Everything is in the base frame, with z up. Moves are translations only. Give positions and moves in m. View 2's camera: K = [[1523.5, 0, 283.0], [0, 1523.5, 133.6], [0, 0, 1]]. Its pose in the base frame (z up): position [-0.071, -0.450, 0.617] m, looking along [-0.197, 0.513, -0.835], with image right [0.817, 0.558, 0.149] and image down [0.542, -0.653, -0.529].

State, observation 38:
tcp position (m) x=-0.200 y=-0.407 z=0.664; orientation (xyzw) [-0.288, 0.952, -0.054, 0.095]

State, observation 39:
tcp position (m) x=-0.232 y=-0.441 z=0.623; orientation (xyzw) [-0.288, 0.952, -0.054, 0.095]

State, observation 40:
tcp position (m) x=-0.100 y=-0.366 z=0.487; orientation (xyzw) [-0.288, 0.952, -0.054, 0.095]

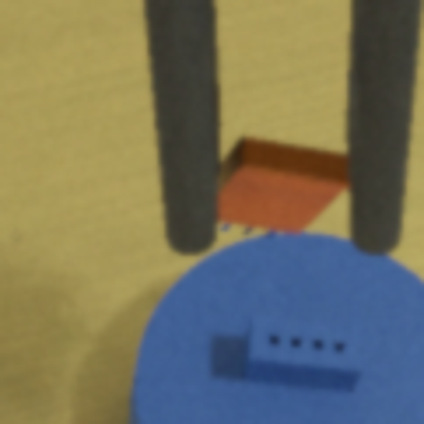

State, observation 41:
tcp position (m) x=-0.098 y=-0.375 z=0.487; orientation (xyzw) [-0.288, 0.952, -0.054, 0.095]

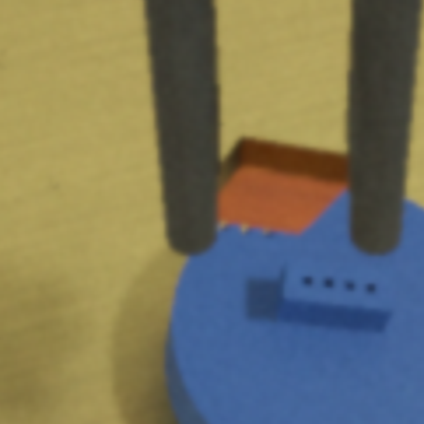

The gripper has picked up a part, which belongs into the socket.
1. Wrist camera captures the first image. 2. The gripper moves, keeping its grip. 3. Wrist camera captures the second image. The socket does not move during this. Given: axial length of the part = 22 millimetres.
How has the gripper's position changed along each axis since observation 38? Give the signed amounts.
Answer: x=0.102 y=0.032 z=-0.177
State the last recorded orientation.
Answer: [-0.288, 0.952, -0.054, 0.095]
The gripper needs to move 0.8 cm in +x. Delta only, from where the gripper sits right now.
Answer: x=0.008 y=0.000 z=0.000
